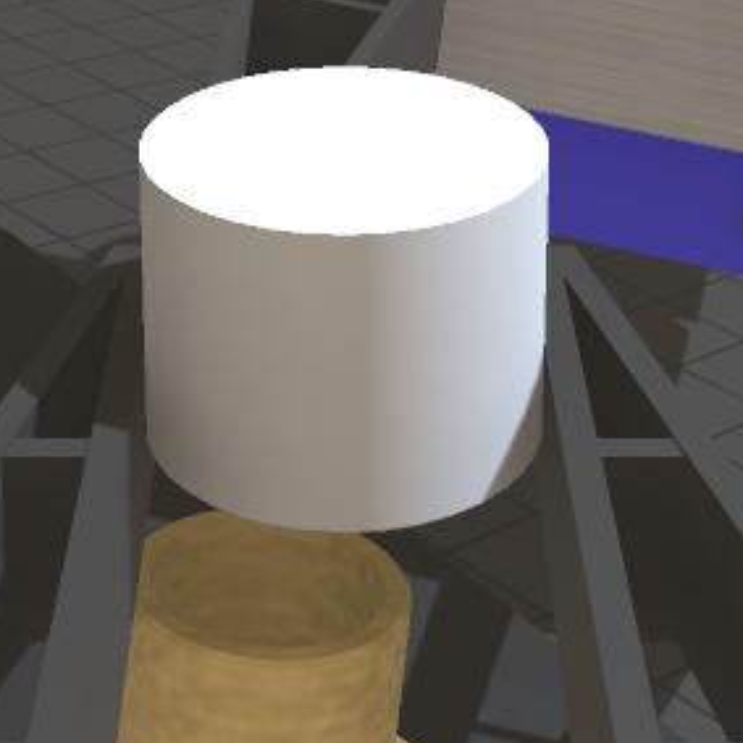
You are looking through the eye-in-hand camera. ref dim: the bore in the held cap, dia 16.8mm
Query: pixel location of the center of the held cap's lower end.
(344, 424)
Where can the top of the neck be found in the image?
(268, 579)
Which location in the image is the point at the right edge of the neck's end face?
(412, 595)
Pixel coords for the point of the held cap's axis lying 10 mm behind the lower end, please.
(344, 258)
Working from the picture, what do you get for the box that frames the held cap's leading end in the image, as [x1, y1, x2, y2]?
[146, 329, 540, 536]
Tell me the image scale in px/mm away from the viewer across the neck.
9.8
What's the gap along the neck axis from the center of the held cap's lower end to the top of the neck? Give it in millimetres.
8.9 mm
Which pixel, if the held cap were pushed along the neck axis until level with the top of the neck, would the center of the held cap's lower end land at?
(328, 570)
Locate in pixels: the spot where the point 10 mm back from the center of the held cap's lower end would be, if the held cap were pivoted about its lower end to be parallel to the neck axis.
(362, 255)
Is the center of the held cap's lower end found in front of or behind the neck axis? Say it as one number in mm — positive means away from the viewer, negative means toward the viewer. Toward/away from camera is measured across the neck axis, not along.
1.6
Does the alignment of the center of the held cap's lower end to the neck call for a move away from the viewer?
no
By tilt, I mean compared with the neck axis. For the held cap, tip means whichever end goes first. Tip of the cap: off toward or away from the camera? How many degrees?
Away, 3°
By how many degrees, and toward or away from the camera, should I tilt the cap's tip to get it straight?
3 degrees, toward the camera.
